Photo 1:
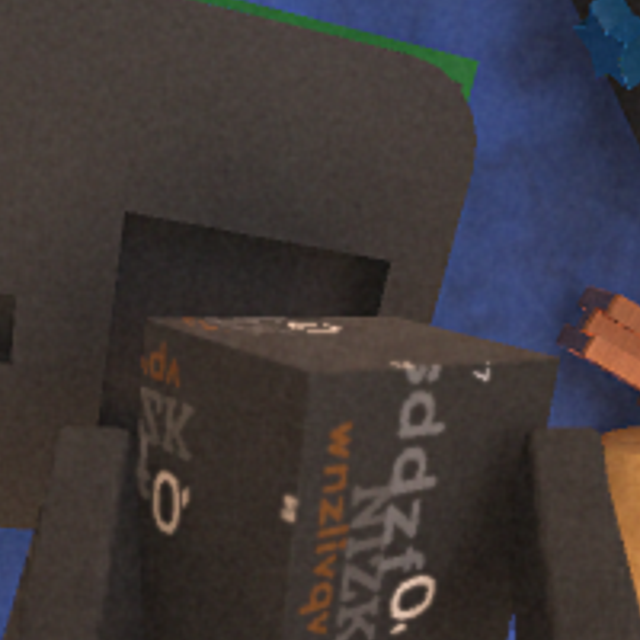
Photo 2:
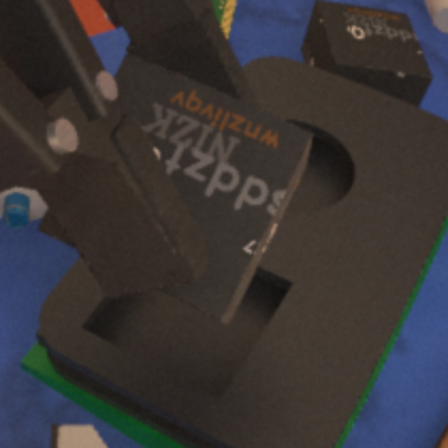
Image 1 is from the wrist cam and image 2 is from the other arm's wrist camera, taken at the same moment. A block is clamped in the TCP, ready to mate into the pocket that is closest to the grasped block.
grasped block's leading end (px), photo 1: (268, 471)
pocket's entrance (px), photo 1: (239, 364)
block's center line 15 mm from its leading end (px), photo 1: (353, 509)
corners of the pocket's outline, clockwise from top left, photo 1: (124, 211), (391, 261), (334, 491), (92, 463)
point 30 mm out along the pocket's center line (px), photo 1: (261, 445)
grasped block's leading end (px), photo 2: (188, 206)
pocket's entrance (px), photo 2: (189, 304)
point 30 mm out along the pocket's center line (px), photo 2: (190, 226)
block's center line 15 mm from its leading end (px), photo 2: (179, 192)
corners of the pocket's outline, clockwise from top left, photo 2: (162, 223), (293, 282), (219, 400), (80, 327)
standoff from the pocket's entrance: 37 mm
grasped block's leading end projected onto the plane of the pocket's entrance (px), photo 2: (187, 303)
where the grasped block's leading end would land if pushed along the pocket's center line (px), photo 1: (240, 367)
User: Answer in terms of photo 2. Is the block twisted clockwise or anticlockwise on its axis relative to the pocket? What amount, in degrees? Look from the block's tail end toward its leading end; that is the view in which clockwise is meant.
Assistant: 2° anticlockwise
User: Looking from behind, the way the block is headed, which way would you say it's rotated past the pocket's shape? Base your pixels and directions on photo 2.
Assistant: Counterclockwise.
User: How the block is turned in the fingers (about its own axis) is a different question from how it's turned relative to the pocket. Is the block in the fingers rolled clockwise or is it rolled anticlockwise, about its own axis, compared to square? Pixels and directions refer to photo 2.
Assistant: clockwise
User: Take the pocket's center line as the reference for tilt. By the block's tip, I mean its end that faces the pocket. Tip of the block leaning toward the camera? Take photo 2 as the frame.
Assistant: No
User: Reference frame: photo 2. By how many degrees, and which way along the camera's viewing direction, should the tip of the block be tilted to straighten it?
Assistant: 32° toward the camera
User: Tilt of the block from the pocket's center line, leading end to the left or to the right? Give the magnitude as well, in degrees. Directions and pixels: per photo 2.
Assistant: 6° right
